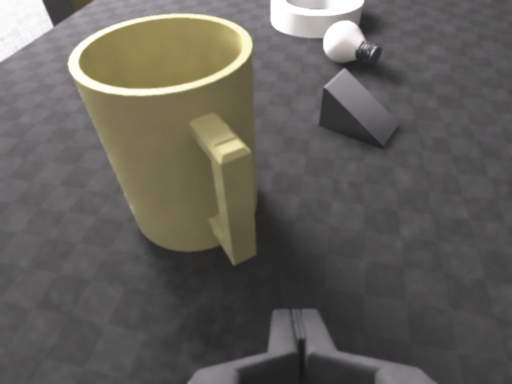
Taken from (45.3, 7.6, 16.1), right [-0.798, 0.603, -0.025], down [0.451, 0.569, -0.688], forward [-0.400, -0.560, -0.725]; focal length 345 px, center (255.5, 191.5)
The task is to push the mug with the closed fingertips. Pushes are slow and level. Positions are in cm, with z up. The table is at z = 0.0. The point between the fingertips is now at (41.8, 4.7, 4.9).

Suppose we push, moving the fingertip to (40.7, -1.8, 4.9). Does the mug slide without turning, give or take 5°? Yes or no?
Yes
